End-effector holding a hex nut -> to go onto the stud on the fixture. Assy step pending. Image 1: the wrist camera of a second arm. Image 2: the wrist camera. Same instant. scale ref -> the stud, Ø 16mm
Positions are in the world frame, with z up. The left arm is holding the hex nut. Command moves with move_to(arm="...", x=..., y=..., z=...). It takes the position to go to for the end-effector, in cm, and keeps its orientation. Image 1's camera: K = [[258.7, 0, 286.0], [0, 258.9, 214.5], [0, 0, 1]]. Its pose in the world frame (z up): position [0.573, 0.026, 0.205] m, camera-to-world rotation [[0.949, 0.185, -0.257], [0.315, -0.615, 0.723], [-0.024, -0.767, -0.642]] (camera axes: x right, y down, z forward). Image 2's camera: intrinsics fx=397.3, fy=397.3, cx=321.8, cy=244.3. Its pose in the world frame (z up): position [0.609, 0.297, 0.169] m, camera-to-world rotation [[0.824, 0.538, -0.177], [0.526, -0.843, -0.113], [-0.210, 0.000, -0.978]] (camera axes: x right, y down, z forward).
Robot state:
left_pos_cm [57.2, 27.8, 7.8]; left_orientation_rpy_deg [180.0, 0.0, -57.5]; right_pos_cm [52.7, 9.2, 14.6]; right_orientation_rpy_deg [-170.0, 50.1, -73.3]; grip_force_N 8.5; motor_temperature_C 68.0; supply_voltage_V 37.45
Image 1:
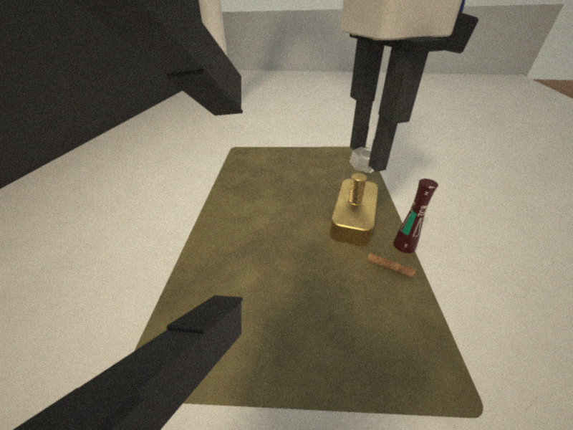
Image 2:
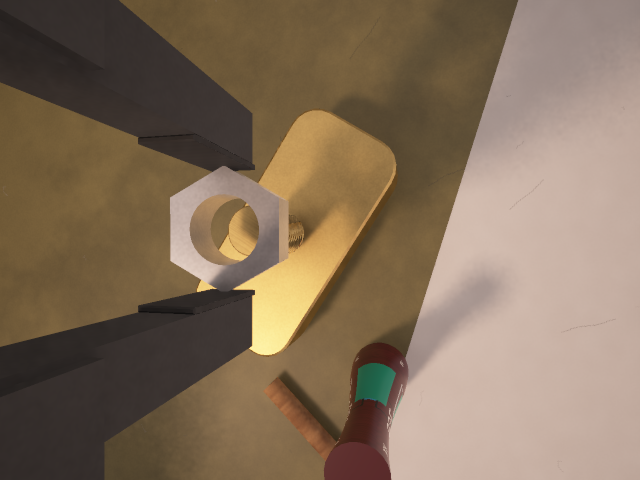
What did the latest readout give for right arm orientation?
[-170.0, 50.1, -73.3]

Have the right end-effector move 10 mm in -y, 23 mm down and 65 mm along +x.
move_to(arm="right", x=59.2, y=8.2, z=12.3)
